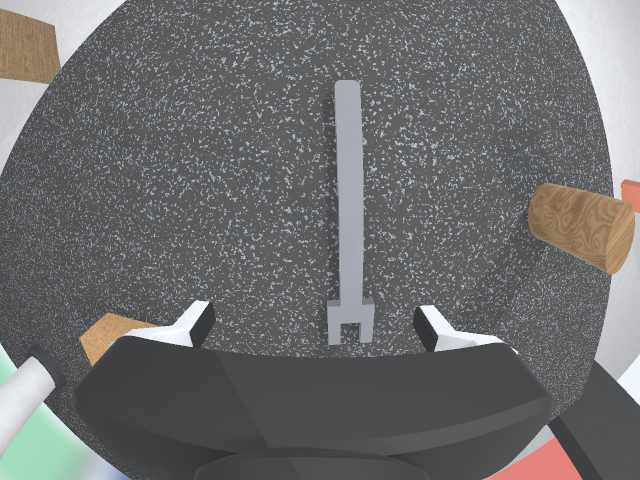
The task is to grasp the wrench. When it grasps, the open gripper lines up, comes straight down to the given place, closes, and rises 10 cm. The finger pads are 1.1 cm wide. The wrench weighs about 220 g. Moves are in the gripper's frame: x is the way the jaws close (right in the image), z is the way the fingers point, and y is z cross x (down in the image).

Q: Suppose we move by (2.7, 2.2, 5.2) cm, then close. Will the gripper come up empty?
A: No.

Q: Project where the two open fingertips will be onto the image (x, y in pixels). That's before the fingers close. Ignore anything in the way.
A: (280, 300) and (420, 300)
